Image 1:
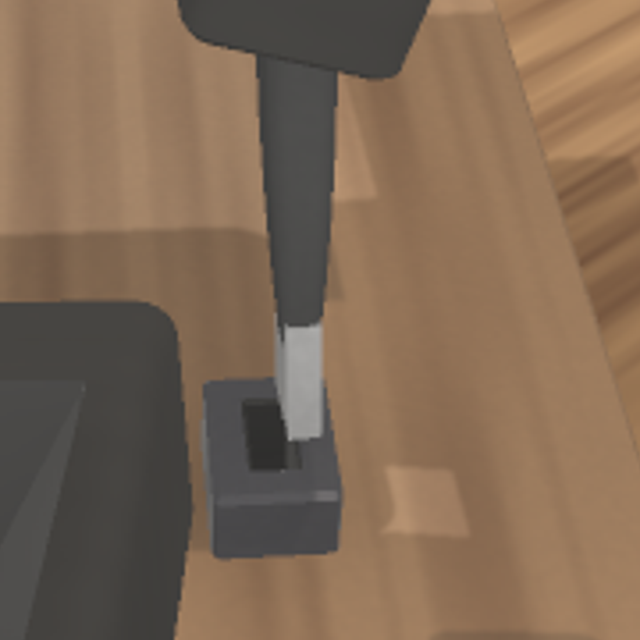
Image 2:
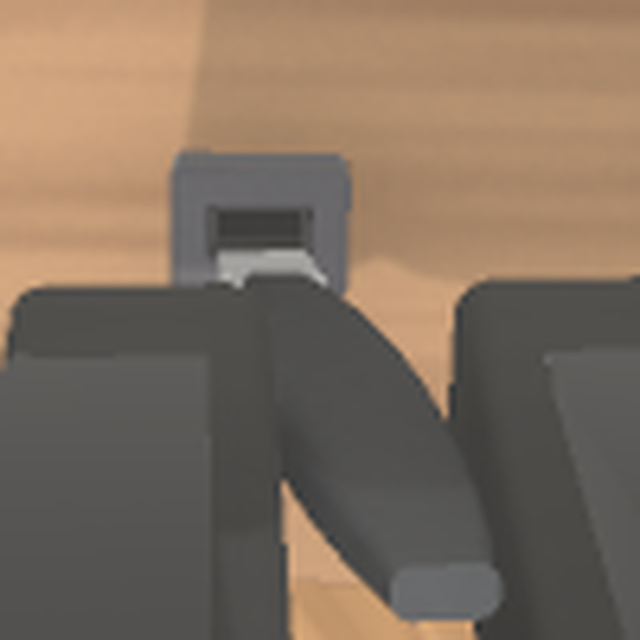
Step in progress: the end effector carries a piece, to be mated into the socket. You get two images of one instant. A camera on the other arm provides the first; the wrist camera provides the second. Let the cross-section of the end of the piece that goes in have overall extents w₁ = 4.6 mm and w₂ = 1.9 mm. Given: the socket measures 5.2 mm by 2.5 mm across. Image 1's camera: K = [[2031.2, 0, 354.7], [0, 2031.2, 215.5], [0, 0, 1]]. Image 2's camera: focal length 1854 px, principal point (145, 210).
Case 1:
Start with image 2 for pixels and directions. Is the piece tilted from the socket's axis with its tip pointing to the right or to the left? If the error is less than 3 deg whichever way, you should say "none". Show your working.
Tip at (260, 267)
30 mm back along its center line: (355, 433)
If it were straight, that would be at (262, 460)
The difference has a component of 92.1 px to the right
At about 26.37 px/mm, that's 92.1 / 26.37 = 3.5 mm
Its back end leans asin(3.5 / 30) = 7° that way, so its tip points to the left
Final answer: left
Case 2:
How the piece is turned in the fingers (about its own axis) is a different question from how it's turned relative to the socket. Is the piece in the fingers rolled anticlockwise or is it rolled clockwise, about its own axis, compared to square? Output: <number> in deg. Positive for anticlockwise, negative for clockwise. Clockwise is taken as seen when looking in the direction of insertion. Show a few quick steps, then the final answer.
Across its tip, its midline runs from (222, 268) to (298, 265)
Square in the fingers, that would run from (222, 268) to (298, 265)
So it's rolled about 0°
Final answer: 0
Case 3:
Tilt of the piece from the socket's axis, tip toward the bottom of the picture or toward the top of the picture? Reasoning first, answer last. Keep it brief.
Tip at (260, 267)
30 mm back along its center line: (355, 433)
If it were straight, that would be at (262, 460)
The difference has a component of 26.1 px toward the top of the picture
At about 24.94 px/mm, that's 26.1 / 24.94 = 1.0 mm
Its back end leans asin(1.0 / 30) = 2° that way, so its tip points toward the bottom of the picture
Final answer: down
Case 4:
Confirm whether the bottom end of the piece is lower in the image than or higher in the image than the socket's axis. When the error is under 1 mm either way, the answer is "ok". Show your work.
Tip at (260, 267), socket at (259, 234)
Gap along the axis ≈ 1.2 mm
Pushed straight in, it lands at (260, 261)
Its miss has a component of 27.2 px toward the bottom of the picture
Scale that way ≈ 17.85 px/mm
Offset = 27.2 / 17.85 = 1.5 mm
Final answer: lower
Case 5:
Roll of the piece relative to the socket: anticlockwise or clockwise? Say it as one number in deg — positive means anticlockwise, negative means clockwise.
2
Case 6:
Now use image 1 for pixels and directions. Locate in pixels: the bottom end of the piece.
(298, 415)
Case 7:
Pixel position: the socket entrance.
(271, 433)
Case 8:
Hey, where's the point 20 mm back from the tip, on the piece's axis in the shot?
(296, 103)
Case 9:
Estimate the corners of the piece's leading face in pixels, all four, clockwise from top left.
(278, 394), (309, 391), (320, 437), (288, 440)
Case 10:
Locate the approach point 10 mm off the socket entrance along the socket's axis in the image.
(277, 300)
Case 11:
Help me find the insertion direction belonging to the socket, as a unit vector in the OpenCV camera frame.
[-0.06, 0.77, 0.63]
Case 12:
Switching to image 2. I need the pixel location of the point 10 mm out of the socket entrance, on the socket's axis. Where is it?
(259, 280)
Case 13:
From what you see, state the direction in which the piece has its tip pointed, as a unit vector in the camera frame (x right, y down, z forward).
[-0.06, -0.18, 0.98]
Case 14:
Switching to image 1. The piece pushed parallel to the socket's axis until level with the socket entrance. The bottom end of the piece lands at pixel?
(298, 430)
